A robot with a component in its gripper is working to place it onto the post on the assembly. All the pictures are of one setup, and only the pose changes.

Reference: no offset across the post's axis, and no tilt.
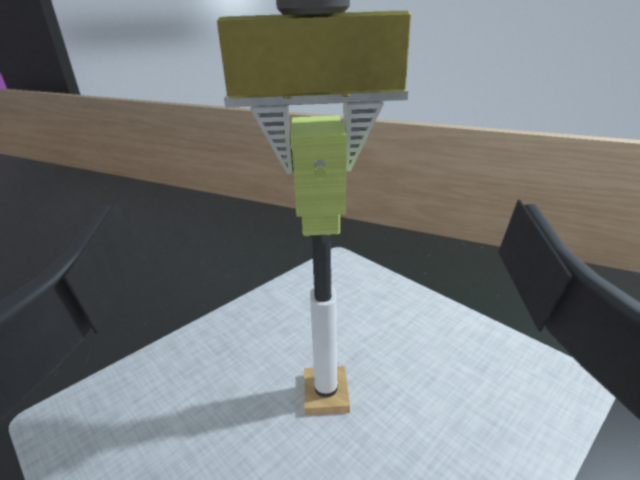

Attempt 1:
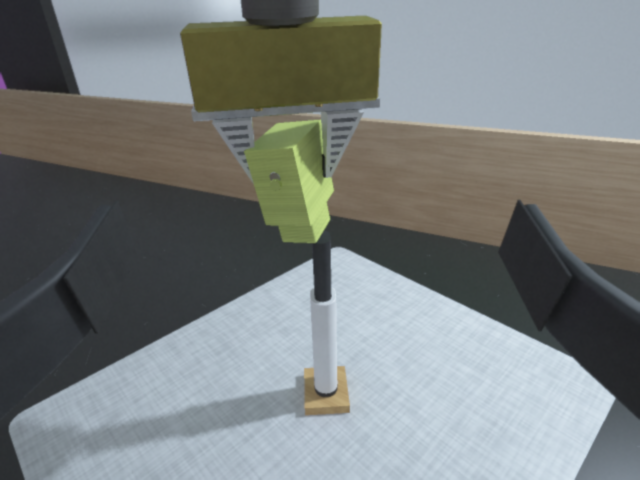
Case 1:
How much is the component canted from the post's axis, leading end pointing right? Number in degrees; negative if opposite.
+9.0
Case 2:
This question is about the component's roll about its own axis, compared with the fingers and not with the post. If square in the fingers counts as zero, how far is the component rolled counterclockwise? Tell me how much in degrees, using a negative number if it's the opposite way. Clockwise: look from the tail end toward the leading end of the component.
-28.5
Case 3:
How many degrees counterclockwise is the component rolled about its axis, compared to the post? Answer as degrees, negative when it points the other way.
-22.3
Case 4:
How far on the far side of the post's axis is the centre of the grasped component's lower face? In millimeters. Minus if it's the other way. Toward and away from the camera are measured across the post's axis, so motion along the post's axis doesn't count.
-4
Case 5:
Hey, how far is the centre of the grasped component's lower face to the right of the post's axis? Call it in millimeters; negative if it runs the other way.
-10
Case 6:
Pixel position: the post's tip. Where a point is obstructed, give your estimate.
(320, 236)
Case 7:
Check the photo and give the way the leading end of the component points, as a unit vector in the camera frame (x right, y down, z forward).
[0.18, 0.82, 0.54]

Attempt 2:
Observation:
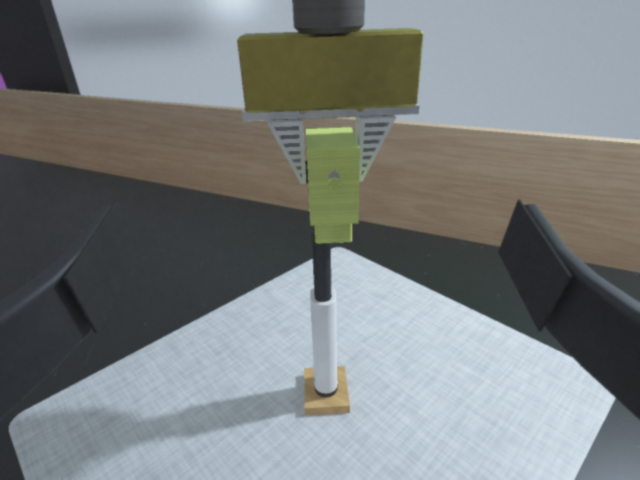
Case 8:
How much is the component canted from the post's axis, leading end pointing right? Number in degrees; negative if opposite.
0.0
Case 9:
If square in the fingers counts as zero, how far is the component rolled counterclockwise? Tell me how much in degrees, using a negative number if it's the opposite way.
0.0
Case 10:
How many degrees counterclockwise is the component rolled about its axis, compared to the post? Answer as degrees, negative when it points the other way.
0.0
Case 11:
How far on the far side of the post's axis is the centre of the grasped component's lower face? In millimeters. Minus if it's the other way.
+5
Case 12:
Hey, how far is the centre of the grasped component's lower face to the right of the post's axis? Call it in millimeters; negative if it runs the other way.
+8
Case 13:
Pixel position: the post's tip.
(320, 236)
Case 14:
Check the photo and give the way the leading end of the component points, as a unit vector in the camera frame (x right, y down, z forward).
[0.03, 0.86, 0.50]

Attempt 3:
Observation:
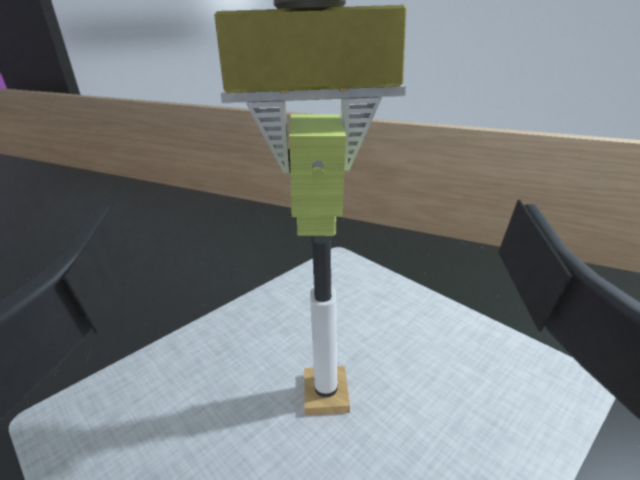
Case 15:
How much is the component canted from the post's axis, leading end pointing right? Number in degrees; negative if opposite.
-2.4
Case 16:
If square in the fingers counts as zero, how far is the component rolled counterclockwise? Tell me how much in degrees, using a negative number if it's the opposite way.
0.0
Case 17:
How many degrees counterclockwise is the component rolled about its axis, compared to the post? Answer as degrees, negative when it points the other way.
0.0
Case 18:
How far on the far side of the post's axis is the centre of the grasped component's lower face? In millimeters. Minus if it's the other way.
-4
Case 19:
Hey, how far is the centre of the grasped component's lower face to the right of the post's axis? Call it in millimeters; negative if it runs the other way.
-3
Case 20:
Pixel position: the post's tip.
(320, 236)
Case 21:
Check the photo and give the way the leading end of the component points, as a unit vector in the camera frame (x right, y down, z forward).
[-0.01, 0.85, 0.53]

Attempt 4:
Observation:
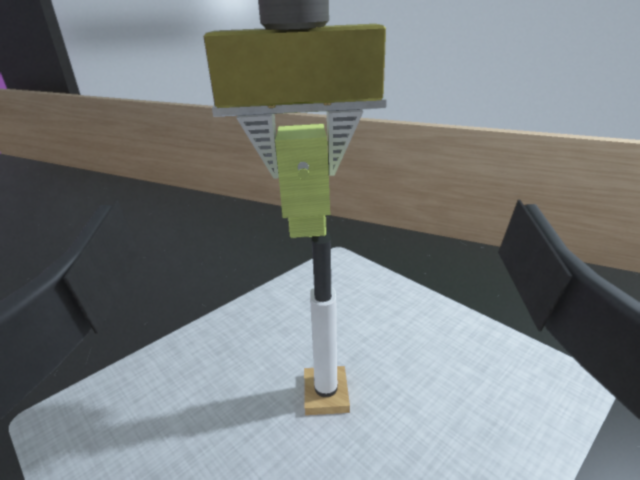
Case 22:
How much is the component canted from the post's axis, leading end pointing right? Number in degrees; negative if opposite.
+1.1
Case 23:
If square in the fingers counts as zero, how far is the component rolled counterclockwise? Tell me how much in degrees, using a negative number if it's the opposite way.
0.0
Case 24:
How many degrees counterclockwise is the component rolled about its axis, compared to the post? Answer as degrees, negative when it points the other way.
0.0
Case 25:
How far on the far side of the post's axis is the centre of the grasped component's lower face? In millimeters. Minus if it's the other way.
+9
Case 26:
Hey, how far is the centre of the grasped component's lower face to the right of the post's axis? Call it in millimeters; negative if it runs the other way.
-9
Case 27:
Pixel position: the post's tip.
(320, 236)
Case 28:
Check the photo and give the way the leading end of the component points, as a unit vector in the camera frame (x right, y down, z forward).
[0.05, 0.90, 0.44]
